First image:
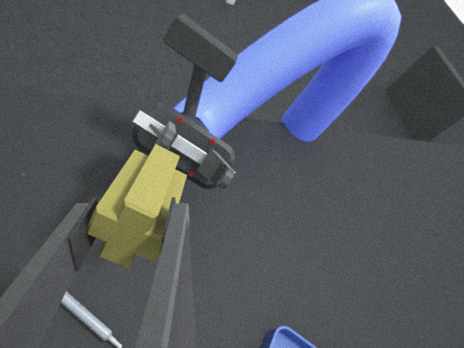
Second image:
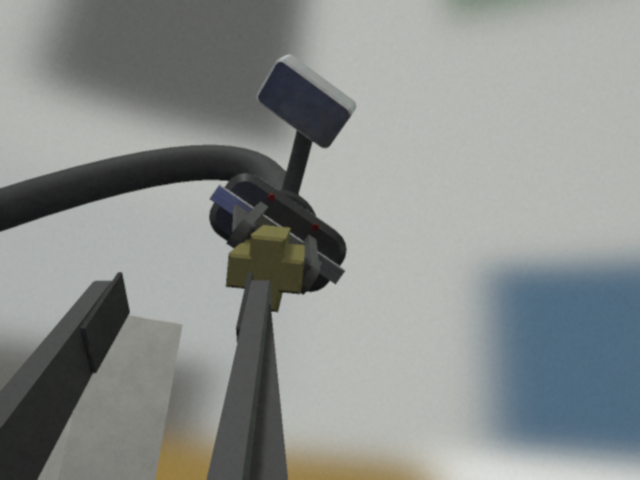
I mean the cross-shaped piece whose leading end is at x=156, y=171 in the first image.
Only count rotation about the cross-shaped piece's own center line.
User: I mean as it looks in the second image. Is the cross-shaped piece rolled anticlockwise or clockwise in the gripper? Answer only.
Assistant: Anticlockwise
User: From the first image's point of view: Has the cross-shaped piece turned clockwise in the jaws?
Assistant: Yes
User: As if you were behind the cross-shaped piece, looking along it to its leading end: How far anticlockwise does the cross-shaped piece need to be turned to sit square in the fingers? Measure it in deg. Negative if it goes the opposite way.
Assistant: 29
